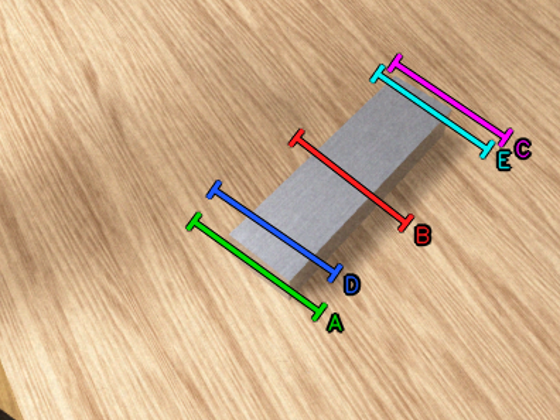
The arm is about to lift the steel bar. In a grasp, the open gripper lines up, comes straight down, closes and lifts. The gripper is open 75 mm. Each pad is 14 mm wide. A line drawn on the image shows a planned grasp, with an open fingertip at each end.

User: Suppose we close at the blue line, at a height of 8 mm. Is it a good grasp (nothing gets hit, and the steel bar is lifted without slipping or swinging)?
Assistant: No
